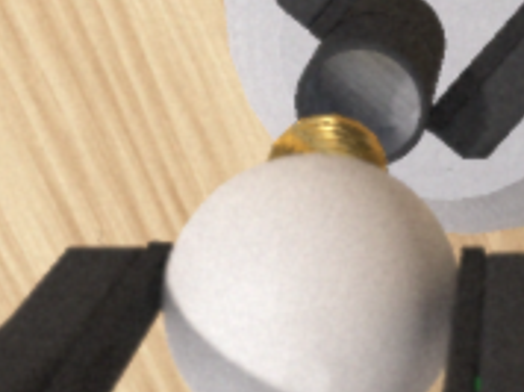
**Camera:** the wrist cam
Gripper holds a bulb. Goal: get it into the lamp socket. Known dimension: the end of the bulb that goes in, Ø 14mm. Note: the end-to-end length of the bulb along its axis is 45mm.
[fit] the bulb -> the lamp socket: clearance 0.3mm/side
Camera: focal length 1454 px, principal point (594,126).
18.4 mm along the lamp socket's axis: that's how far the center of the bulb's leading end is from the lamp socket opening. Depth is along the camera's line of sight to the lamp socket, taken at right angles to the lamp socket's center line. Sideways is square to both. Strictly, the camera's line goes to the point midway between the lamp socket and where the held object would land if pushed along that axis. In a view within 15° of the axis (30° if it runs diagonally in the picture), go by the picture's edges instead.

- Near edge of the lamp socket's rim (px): (383,54)
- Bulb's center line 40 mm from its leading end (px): (309,350)
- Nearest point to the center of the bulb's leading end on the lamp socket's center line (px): (343,150)
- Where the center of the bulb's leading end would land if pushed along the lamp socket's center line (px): (348,121)
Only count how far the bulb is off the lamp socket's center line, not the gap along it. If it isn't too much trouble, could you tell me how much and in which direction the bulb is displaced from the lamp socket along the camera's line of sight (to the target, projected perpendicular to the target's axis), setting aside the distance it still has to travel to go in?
3 mm away from the camera
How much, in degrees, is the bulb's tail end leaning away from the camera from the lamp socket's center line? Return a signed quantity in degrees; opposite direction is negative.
3
